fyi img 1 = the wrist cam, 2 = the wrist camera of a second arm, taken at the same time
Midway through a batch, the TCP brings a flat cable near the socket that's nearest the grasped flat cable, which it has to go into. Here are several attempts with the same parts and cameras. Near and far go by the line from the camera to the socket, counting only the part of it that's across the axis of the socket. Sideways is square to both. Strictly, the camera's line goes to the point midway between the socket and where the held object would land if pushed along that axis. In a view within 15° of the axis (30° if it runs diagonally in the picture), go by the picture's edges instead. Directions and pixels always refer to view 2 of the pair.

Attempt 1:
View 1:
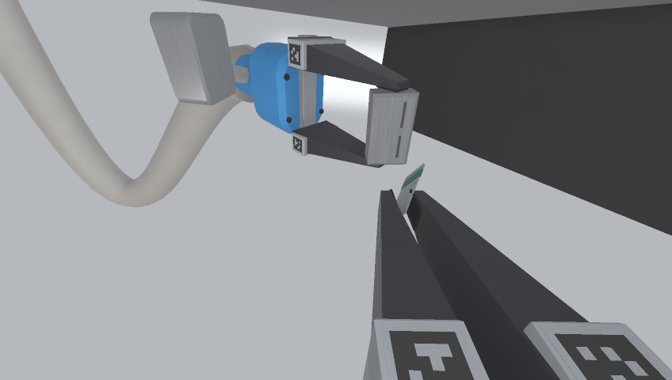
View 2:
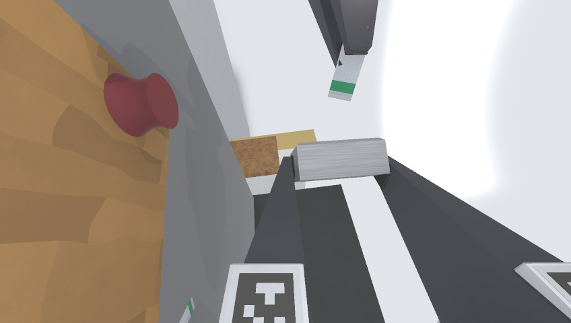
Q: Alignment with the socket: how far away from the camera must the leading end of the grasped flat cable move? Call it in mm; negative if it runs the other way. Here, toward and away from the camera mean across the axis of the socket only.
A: -2

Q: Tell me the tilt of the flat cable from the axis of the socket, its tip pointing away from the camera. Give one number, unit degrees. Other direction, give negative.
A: 20

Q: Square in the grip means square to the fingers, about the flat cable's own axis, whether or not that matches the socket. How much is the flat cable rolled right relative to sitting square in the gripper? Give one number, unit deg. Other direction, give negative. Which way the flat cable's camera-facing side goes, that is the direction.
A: -24

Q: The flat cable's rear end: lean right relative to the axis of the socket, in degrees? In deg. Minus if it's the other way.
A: 25

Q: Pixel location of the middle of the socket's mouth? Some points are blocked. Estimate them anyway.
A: [344, 146]

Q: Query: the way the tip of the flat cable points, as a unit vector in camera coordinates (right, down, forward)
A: [-0.21, 0.92, 0.32]

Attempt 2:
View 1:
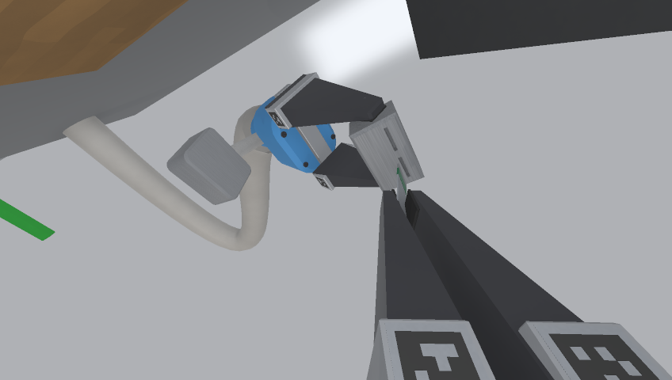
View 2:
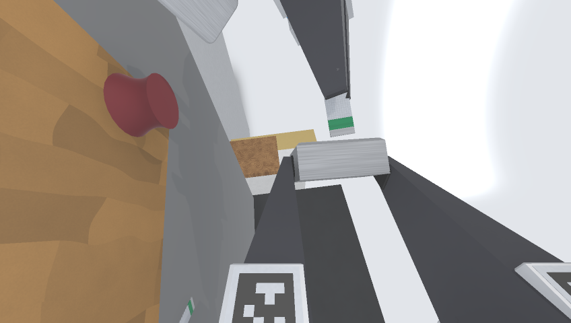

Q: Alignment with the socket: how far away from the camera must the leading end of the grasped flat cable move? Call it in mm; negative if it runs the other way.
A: 3

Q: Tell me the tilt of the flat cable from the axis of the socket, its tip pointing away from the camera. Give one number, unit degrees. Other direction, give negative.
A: 9

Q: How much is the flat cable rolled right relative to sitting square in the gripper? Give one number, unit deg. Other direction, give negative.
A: 26

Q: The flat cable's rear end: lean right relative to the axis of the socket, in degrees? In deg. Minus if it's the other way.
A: -2

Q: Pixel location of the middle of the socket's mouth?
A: [344, 146]

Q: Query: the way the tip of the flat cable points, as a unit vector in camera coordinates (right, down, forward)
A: [0.16, 0.99, 0.00]
